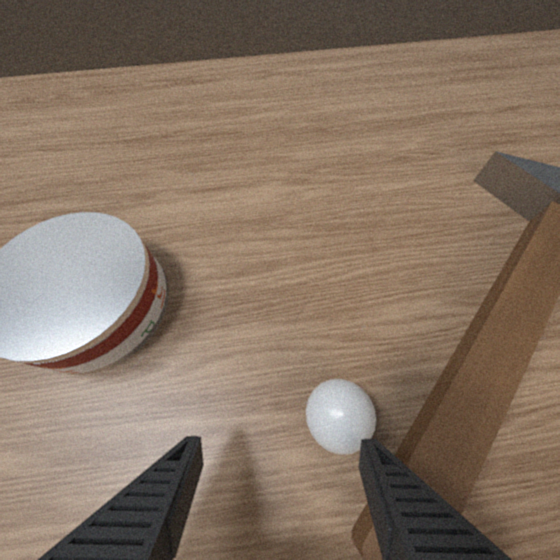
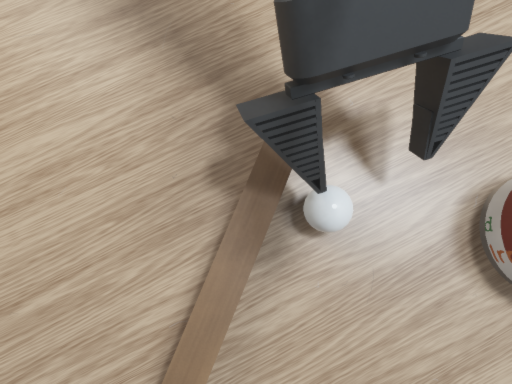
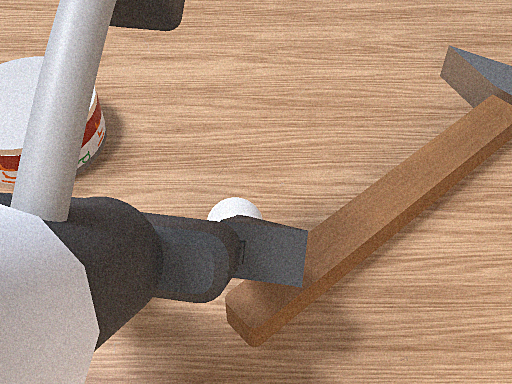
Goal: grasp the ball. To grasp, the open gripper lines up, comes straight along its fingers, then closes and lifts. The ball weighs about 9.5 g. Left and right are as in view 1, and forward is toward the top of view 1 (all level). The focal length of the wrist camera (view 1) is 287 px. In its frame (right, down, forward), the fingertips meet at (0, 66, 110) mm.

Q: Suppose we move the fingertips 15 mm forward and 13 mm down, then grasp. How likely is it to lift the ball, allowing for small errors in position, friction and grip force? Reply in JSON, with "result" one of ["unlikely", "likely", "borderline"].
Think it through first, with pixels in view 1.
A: Open fingertips: (213, 409) and (347, 411)
Their height above the table: 20 mm
Way in: a finger hits the ball at (353, 446).
Answer: {"result": "unlikely"}

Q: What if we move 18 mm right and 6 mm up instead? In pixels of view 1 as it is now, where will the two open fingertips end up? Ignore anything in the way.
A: (248, 451) and (414, 454)
